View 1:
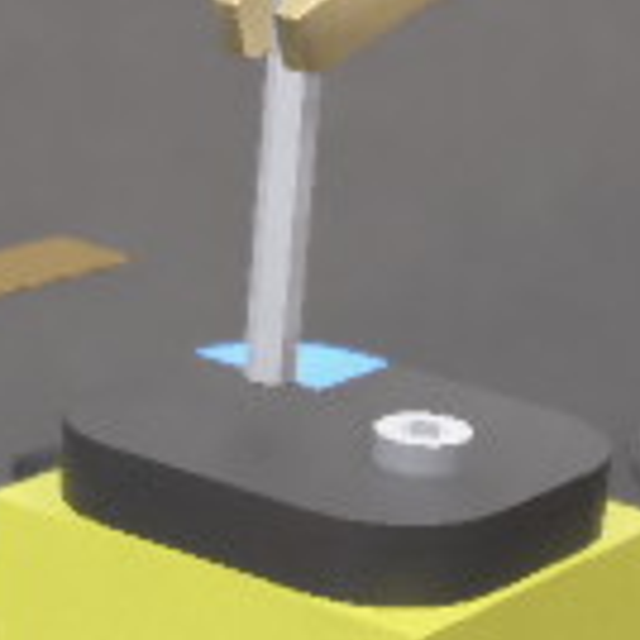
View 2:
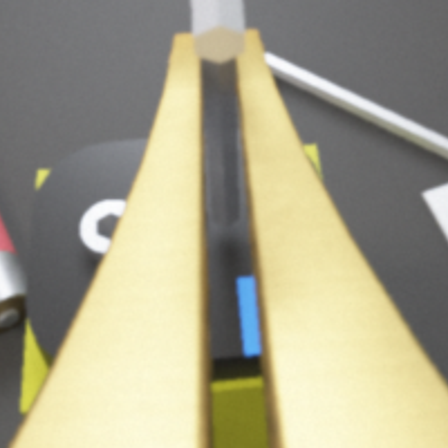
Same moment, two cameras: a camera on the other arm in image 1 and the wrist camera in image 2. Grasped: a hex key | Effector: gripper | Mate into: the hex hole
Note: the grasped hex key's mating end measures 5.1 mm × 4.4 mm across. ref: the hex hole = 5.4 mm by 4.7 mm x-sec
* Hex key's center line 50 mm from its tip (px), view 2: (215, 3)
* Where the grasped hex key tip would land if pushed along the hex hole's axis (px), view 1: (269, 382)
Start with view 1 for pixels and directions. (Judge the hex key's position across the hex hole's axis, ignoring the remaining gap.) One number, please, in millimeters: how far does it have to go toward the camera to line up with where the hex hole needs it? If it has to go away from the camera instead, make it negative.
+11 mm
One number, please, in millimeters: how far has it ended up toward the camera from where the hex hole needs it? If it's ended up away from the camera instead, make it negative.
-11 mm
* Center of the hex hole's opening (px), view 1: (423, 429)
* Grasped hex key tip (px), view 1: (269, 380)
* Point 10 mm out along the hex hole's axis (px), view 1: (431, 328)
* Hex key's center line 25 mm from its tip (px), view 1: (289, 128)
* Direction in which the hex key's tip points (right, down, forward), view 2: [0.01, 0.69, 0.72]
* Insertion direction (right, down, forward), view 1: [-0.08, 0.93, 0.35]
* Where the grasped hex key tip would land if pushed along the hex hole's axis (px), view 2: (225, 214)
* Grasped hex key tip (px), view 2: (225, 214)
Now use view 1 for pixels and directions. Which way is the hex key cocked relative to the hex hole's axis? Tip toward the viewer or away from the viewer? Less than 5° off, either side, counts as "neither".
neither
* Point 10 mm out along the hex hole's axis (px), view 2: (102, 190)
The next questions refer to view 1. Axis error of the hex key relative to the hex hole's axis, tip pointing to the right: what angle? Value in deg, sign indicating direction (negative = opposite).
-1.1
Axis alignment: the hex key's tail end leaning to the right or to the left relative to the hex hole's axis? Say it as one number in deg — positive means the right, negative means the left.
+1.1
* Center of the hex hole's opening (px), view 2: (110, 225)
